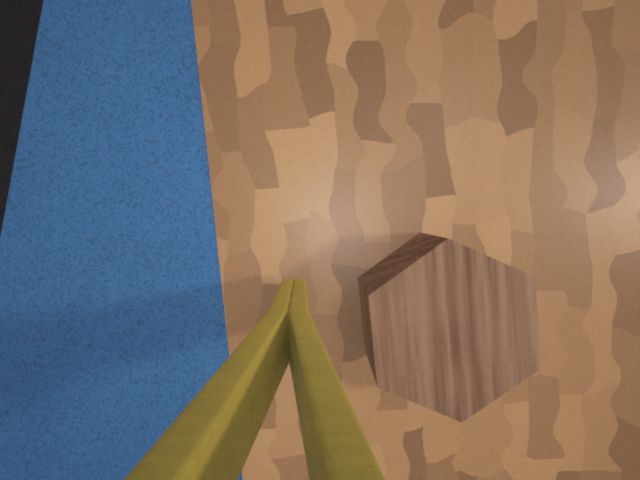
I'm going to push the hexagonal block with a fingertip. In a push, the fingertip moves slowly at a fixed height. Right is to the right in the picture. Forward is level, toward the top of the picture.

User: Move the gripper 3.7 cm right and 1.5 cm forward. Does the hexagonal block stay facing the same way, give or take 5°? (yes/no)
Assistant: no
